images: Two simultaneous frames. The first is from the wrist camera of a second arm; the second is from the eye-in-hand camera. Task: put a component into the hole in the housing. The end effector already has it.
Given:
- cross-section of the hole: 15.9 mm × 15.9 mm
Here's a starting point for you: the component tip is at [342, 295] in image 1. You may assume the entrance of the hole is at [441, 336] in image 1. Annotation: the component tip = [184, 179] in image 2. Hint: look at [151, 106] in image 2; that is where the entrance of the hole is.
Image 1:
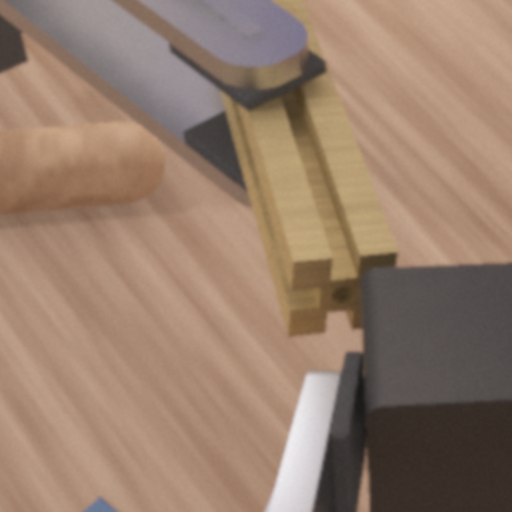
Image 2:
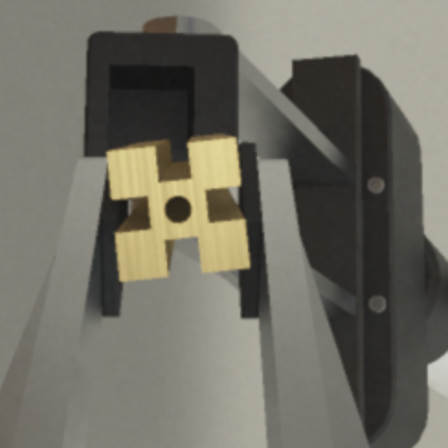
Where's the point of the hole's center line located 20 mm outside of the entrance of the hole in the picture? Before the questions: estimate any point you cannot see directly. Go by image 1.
[431, 236]
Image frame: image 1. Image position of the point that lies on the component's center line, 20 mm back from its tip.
[313, 205]
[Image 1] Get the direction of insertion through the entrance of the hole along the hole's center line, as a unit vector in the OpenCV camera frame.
[0.09, 0.74, -0.66]
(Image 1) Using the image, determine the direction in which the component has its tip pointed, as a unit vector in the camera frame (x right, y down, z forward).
[0.29, 0.67, -0.68]
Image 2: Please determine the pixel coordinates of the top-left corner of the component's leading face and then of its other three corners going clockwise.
[139, 142], [221, 133], [230, 217], [147, 226]
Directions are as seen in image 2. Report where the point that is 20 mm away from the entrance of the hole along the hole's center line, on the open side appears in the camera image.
[155, 81]
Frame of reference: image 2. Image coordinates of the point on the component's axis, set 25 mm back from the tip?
[183, 186]
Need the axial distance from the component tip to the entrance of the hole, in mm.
3
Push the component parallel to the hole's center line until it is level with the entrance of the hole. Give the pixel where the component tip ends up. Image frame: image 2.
[183, 182]
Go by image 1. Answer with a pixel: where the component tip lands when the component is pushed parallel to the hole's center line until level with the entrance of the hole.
[343, 313]
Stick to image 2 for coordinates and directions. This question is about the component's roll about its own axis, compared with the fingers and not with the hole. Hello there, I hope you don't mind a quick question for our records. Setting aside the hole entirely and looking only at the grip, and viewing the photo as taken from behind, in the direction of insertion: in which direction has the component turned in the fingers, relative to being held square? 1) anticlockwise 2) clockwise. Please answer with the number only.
1
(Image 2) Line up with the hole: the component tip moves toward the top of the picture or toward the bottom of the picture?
Up
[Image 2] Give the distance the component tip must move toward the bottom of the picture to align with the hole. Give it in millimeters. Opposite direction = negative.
-14
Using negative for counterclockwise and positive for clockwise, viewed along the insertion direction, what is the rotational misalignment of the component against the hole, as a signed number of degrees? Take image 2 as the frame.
-7°
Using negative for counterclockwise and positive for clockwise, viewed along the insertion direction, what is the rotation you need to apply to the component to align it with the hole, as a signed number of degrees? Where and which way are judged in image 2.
+7°
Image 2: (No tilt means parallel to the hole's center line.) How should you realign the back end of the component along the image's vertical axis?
Tilt it up
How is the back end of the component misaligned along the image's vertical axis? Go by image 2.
Tilted down
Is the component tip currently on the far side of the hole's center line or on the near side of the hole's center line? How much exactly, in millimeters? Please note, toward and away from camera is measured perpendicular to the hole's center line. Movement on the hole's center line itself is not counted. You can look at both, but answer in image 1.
7 mm to the near side
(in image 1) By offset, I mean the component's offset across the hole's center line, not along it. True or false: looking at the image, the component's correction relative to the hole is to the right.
True
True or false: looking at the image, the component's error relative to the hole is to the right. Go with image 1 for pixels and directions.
False
